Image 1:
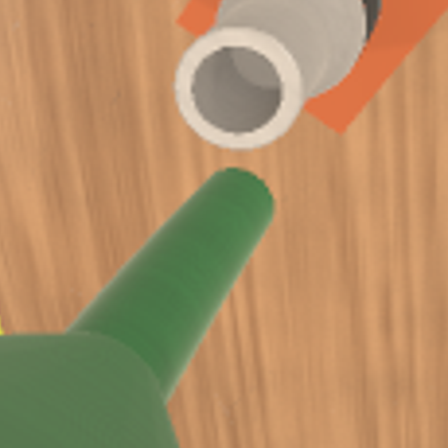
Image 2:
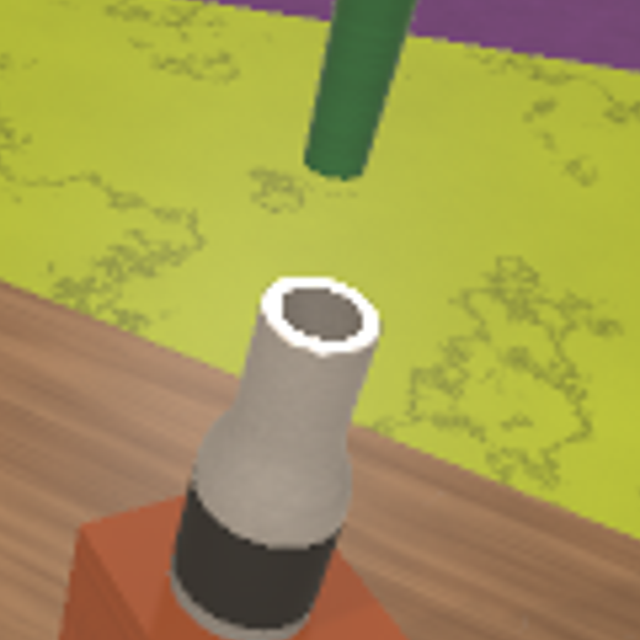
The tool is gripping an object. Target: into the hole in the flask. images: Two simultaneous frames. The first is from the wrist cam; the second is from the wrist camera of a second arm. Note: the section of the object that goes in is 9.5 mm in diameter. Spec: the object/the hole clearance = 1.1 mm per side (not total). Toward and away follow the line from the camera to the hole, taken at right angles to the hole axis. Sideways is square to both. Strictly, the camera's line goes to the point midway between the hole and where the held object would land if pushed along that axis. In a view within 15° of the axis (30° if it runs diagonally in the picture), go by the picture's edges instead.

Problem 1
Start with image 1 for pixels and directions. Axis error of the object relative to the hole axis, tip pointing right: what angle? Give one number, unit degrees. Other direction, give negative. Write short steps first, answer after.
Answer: Tip at (237, 203)
30 mm back along its center line: (99, 390)
If it were straight, that would be at (140, 380)
The difference has a component of 44.3 px left
At about 13.02 px/mm, that's 44.3 / 13.02 = 3.4 mm
Its rear end leans asin(3.4 / 30) = 7° that way, so its tip points right
So: 7
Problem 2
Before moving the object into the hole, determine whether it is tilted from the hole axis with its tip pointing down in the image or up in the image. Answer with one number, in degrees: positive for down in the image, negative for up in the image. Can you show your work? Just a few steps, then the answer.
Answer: Tip at (237, 203)
30 mm back along its center line: (99, 390)
If it were straight, that would be at (140, 380)
The difference has a component of 12.2 px down in the image
At about 12.08 px/mm, that's 12.2 / 12.08 = 1.0 mm
Its rear end leans asin(1.0 / 30) = 2° that way, so its tip points up in the image
So: -2
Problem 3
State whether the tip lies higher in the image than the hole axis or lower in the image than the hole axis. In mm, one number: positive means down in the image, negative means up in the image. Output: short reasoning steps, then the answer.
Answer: Tip at (237, 203), hole at (236, 90)
Gap along the axis ≈ 29.9 mm
Pushed straight in, it lands at (293, 109)
Its miss has a component of 21.7 px down in the image
Scale that way ≈ 7.52 px/mm
Offset = 21.7 / 7.52 = 2.9 mm
So: 2.9
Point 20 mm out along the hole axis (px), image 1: (191, 144)
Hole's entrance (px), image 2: (320, 312)
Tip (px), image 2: (333, 164)
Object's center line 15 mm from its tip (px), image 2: (360, 59)
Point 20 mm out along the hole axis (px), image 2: (353, 203)
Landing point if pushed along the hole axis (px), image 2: (285, 334)
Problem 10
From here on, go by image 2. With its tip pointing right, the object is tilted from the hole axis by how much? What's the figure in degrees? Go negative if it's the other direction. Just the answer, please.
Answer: 1
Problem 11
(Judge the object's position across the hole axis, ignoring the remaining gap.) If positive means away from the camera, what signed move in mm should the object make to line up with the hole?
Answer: +6.7 mm
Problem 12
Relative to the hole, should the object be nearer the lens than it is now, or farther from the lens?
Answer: Farther
